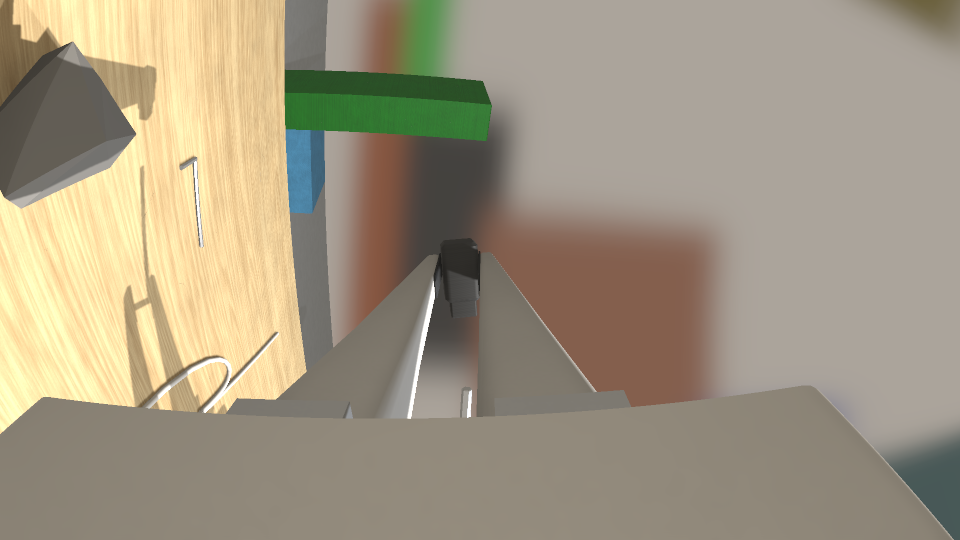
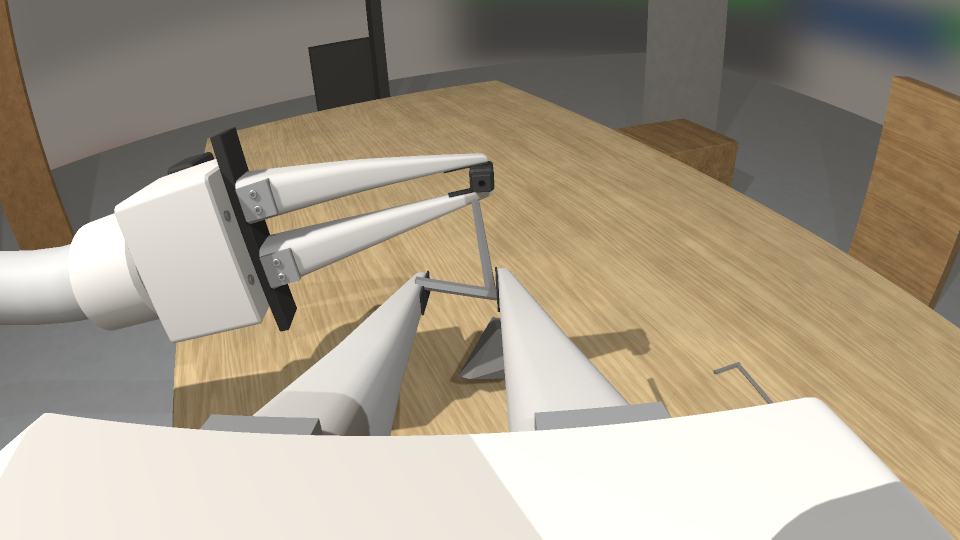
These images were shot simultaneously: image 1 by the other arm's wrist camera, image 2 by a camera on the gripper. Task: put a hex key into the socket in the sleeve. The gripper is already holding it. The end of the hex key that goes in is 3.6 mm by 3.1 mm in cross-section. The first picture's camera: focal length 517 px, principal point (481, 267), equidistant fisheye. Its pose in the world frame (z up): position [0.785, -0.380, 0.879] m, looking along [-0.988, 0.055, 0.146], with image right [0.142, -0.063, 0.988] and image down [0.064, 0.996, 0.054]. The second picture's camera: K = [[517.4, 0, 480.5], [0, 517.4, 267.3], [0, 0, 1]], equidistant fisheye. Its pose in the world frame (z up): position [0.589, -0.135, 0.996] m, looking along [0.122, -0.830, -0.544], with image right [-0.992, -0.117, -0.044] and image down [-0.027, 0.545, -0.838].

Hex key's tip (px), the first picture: (466, 388)
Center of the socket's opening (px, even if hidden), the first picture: (463, 313)
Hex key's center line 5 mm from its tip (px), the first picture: (466, 401)
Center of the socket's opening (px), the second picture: (481, 183)
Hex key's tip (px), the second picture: (475, 202)
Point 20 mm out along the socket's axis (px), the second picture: (482, 196)
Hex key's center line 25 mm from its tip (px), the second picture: (480, 229)
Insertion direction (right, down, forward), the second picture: [0.00, -0.42, 0.91]
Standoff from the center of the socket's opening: 25.5 mm
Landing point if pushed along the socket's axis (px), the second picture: (475, 186)
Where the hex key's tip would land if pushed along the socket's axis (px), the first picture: (461, 316)
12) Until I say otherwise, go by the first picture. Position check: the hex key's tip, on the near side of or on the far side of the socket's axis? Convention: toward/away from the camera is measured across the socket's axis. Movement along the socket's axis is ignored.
Near side
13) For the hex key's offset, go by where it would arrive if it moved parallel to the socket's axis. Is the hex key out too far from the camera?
No
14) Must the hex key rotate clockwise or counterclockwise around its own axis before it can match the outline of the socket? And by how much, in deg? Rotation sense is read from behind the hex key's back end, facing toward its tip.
Unclear from this view: somewhere between 10.0° counterclockwise and 41.0° counterclockwise. I'd look again from closer, or from another side.
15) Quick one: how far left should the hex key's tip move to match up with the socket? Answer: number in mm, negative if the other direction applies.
-0.8
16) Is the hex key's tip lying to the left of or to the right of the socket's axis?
Left
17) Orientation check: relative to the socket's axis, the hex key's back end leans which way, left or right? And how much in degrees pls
Left, 7.6°
